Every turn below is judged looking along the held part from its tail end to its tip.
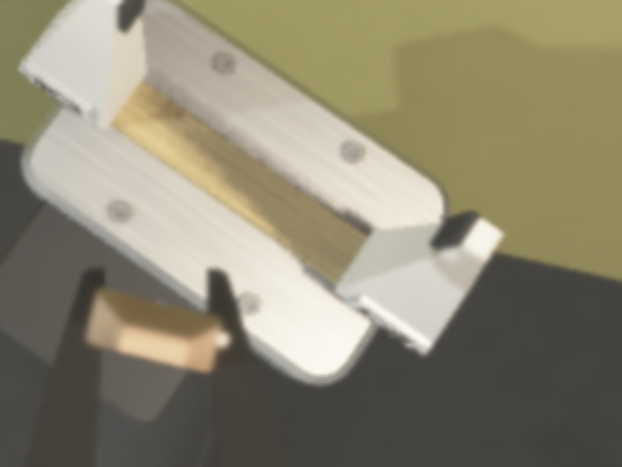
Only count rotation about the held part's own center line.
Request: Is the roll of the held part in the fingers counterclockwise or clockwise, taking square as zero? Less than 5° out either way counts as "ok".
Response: Clockwise
